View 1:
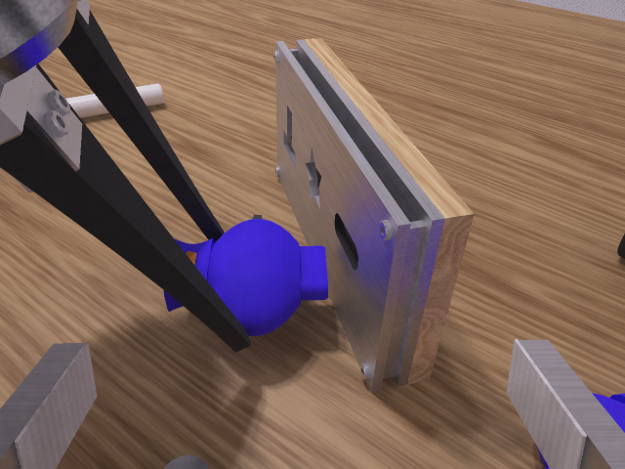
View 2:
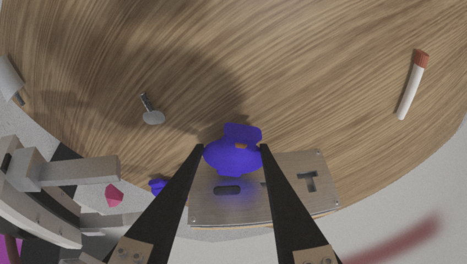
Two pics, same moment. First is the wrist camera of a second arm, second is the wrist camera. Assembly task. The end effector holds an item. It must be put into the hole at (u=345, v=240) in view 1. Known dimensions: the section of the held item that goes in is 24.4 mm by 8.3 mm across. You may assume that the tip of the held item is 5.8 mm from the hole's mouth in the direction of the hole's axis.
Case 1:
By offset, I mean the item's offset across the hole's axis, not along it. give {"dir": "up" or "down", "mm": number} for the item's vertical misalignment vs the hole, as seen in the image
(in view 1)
{"dir": "down", "mm": 10.4}
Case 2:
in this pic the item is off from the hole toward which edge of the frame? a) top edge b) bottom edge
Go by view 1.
b
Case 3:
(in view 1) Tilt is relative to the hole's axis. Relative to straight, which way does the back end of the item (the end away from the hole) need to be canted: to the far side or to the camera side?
Camera side
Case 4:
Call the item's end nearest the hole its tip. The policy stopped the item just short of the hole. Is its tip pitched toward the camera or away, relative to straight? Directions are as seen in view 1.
Its tip is pitched toward the camera.
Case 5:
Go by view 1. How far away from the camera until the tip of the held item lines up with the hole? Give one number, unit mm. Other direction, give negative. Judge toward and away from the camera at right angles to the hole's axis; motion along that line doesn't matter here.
-13.2
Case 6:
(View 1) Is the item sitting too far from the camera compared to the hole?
Yes
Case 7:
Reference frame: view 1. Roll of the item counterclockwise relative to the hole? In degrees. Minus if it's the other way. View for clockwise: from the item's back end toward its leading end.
-4
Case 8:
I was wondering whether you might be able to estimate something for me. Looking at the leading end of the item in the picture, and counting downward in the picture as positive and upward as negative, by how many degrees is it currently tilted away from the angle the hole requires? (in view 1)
+8°
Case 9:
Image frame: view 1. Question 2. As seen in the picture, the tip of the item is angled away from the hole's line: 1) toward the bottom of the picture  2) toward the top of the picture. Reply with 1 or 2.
1
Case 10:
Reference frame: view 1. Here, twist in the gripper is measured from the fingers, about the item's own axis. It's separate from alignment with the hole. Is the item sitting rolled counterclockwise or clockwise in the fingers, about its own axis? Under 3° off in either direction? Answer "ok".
ok
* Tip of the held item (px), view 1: [326, 272]
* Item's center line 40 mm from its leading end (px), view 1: [221, 273]
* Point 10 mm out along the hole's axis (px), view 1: [319, 244]
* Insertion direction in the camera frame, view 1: [0.96, -0.15, 0.23]
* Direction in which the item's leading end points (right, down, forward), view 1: [1.00, -0.01, 0.04]
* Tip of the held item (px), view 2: [228, 172]
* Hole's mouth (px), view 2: [226, 190]
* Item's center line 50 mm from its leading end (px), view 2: [240, 139]
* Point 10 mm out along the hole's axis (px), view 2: [226, 185]
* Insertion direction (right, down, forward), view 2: [0.03, 0.69, 0.72]
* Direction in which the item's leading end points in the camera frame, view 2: [-0.20, 0.69, 0.69]
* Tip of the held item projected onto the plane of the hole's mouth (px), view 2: [229, 175]
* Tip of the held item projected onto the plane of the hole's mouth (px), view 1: [340, 269]
